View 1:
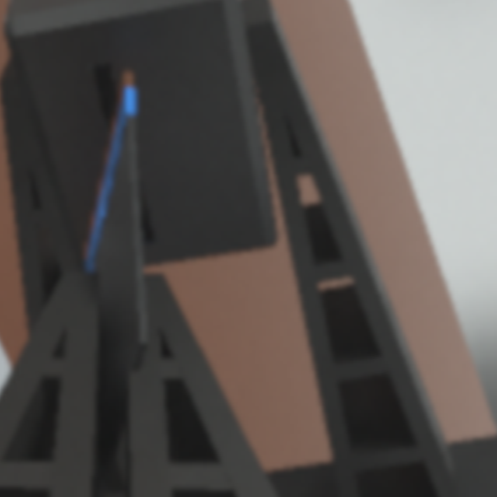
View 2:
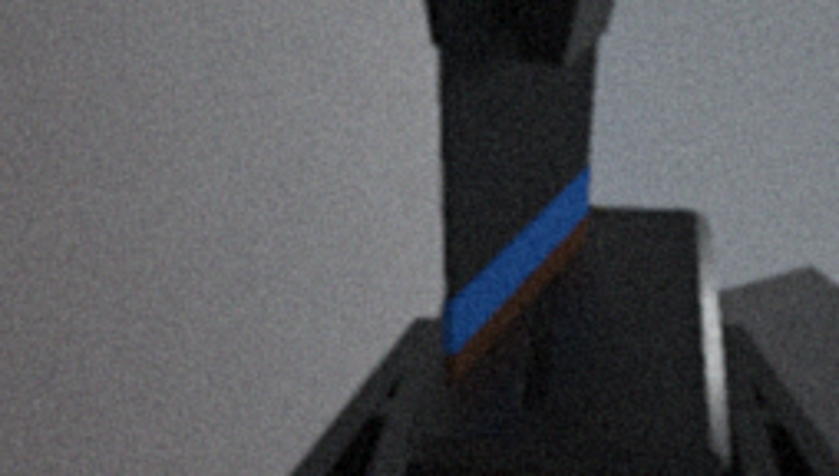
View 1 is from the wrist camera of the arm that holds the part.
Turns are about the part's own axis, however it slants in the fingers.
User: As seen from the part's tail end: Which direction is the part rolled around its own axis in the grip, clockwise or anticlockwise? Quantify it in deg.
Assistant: clockwise, 10 degrees
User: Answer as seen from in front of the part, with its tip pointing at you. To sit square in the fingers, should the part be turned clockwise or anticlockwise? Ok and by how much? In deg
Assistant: clockwise, 10 degrees
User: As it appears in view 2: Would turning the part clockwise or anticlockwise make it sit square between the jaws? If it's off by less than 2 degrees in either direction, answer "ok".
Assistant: anticlockwise
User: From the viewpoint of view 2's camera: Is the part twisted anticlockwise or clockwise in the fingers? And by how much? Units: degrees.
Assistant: clockwise, 10 degrees
